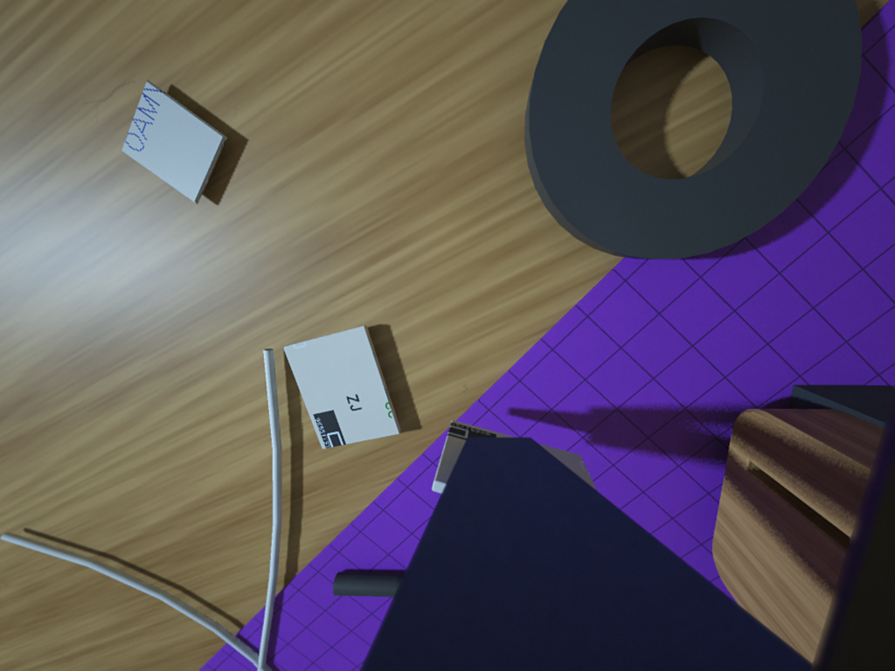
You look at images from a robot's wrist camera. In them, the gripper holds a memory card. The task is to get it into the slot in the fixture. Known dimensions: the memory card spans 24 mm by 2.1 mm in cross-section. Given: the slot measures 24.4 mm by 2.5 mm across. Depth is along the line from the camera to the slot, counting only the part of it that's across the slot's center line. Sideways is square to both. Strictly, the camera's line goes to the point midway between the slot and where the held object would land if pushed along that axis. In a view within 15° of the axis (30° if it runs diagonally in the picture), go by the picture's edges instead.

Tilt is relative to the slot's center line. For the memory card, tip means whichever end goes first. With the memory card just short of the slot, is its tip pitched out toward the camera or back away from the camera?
Back away from the camera
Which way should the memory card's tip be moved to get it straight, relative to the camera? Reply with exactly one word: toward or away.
toward
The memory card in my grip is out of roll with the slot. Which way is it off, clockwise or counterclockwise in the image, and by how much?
Counterclockwise, by 1.6°.
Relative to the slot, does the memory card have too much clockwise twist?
No.
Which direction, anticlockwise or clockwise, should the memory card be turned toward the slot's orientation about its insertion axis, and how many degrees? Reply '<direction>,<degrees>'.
clockwise,1.6
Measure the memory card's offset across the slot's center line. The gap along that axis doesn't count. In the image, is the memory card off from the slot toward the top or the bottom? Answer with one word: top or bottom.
top
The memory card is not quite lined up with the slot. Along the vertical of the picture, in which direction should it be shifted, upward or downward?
Downward
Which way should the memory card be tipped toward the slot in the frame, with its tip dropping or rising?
rising
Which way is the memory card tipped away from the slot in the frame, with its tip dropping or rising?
dropping
